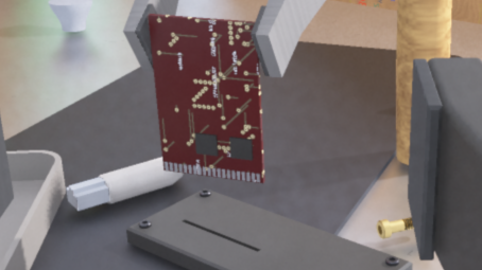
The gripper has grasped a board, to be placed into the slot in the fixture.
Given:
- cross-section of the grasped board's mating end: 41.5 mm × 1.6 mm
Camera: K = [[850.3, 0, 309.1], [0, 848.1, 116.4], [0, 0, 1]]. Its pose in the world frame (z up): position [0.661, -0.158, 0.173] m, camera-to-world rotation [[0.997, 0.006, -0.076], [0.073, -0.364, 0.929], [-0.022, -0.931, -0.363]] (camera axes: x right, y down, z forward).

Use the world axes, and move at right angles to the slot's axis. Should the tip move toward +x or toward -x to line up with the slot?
+x
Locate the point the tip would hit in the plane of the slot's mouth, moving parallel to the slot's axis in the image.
[217, 236]
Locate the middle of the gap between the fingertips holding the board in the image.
[202, 54]
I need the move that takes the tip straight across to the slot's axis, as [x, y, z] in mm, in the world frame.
[0.7, 0.9, 0.0]
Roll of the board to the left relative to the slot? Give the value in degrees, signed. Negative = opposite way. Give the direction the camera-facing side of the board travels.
-21.3
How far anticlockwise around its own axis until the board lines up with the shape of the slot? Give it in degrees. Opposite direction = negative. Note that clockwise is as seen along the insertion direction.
-21.3
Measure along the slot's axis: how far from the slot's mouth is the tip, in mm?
26.3 mm
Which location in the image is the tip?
[213, 176]
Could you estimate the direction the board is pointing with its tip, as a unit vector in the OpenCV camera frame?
[0.02, 0.91, 0.41]
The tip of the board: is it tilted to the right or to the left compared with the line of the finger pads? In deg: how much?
2.9° left
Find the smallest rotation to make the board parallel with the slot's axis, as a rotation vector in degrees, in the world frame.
[-3, 0, 0]
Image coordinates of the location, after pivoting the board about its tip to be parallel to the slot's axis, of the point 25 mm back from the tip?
[209, 116]
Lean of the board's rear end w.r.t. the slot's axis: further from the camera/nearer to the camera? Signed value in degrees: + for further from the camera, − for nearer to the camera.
-3.1
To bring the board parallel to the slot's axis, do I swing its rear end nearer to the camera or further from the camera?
Further
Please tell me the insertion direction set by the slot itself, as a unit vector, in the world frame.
[0.00, 0.00, -1.00]
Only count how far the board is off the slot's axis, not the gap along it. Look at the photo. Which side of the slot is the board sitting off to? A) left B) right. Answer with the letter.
A
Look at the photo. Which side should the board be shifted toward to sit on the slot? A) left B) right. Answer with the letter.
B
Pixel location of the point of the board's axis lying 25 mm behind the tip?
[209, 117]
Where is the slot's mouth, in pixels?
[219, 234]
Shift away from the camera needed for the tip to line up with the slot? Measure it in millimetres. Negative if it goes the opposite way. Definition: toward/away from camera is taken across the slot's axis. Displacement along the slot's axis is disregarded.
+0.7
